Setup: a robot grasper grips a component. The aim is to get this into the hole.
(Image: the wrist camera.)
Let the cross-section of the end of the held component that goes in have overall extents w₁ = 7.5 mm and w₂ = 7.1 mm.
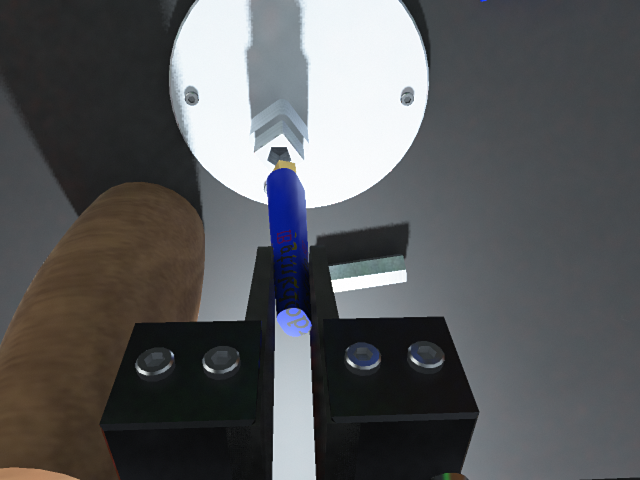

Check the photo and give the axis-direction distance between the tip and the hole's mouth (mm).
19
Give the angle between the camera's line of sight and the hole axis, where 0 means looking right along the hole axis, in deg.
25
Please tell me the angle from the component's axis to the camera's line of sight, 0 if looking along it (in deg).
29
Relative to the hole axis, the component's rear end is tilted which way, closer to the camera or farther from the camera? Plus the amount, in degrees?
2° farther
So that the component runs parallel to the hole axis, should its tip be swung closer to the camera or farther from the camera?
farther
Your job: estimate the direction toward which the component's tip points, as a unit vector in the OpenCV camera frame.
[-0.09, -0.60, 0.80]
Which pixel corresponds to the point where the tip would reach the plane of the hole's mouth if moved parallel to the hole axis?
(284, 142)
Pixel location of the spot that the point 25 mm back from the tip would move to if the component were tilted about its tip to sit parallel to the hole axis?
(285, 217)
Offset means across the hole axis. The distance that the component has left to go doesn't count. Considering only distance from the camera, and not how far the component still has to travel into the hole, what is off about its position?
It is too close to the camera
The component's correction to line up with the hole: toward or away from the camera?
Away
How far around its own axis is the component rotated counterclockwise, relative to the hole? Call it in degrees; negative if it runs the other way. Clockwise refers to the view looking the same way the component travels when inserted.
-12
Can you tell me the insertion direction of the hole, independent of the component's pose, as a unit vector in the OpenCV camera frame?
[-0.06, -0.57, 0.82]
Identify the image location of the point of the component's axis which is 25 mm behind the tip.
(288, 221)
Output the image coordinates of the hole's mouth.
(279, 156)
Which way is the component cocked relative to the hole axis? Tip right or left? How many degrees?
2° left
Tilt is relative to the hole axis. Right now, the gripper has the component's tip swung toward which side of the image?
Left
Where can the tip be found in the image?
(284, 170)
